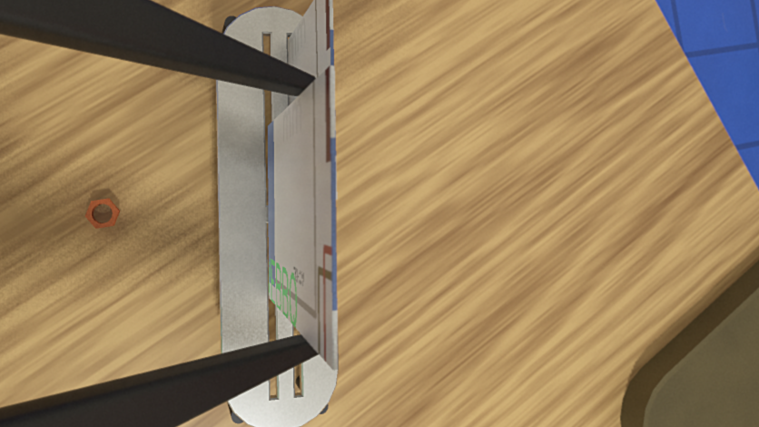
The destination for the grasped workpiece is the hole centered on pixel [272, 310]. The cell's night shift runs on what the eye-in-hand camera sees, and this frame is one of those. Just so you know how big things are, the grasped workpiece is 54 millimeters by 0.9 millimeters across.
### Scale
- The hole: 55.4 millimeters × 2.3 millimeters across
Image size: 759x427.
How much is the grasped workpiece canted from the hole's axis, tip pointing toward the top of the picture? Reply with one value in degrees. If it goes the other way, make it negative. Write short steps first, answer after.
Tip at (269, 211)
50 mm back along its center line: (297, 214)
If it were straight, that would be at (301, 211)
The difference has a component of 2.4 px toward the bottom of the picture
At about 4.26 px/mm, that's 2.4 / 4.26 = 0.6 mm
Its tail end leans asin(0.6 / 50) = 1° that way, so its tip points toward the top of the picture
Answer: 1
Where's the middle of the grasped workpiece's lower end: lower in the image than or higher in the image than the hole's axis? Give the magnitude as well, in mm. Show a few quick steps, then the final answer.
Tip at (269, 211), hole at (272, 310)
Gap along the axis ≈ 2.2 mm
Pushed straight in, it lands at (268, 211)
Its miss has a component of 98.8 px toward the top of the picture
Scale that way ≈ 3.15 px/mm
Offset = 98.8 / 3.15 = 31.4 mm
Answer: 31.4 mm higher
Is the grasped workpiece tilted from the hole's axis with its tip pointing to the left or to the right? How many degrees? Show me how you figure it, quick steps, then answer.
Tip at (269, 211)
50 mm back along its center line: (297, 214)
If it were straight, that would be at (301, 211)
The difference has a component of 3.5 px to the left
At about 4.17 px/mm, that's 3.5 / 4.17 = 0.8 mm
Its tail end leans asin(0.8 / 50) = 1° that way, so its tip points to the right
Answer: 1° right
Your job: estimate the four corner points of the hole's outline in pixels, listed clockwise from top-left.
(267, 223), (274, 223), (277, 397), (270, 398)
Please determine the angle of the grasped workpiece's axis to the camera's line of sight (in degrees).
8
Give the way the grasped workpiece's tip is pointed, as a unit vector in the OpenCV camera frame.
[-0.24, 0.02, 0.97]
